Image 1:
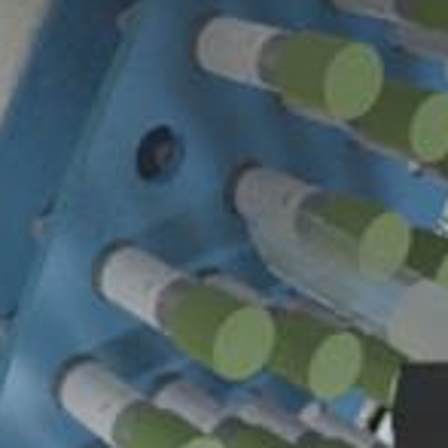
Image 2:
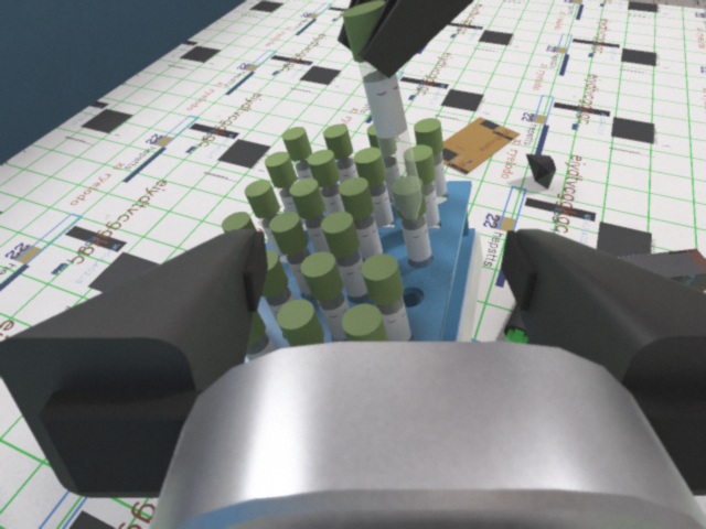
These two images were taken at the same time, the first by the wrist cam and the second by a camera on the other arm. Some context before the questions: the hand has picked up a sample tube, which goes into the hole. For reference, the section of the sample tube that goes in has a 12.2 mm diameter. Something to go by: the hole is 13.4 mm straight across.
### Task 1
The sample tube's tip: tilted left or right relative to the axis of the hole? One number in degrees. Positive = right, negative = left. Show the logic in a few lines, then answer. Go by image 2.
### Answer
Tip at [412, 221]
50 mm back along its center line: [387, 112]
If it were straight, that would be at [393, 116]
The difference has a component of 4.7 px left
At about 2.74 px/mm, that's 4.7 / 2.74 = 1.7 mm
Its rear end leans asin(1.7 / 50) = 2° that way, so its tip points right
Final answer: 2
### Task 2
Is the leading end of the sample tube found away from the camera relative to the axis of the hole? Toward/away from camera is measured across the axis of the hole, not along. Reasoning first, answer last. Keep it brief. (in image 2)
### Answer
Image 2: tip at [412, 221], hole at [410, 296]
Image 1: tip at [253, 221], hole at [161, 155]
Let g be the gap along the axis, d the offset away from image 2's camera, and s the offset to the right in image 2
s ≈ 7.9 mm
In image 2 it looks 31.7 mm out along the axis: 0.67 g + 0.74 d - 0.02 s = 31.7
In image 1 it looks 4.7 mm across the axis (down is positive): 0.94 d + 0.35 s = 4.7
Solving: g = 45.3 mm, d = 2.1 mm
Final answer: yes
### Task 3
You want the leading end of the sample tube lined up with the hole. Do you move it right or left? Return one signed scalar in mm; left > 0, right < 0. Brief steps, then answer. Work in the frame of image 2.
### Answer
Tip at [412, 221], hole at [410, 296]
Gap along the axis ≈ 45.0 mm
Pushed straight in, it lands at [425, 290]
Its miss has a component of 16.1 px right
Scale that way ≈ 2.04 px/mm
Offset = 16.1 / 2.04 = 7.9 mm
Final answer: 7.9
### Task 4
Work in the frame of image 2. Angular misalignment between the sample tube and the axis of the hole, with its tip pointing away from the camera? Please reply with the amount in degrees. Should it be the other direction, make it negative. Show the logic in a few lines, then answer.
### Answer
If it were straight, the sample tube would be seen about 51° from end-on
It's seen about 56° from end-on
Its rear end leans 56 - 51 = 5° away from the camera, so its tip points toward the camera
Final answer: -5
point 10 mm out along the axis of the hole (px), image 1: [185, 165]
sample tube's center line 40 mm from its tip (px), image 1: [404, 308]
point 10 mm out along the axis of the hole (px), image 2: [407, 283]
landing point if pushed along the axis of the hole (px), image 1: [129, 166]
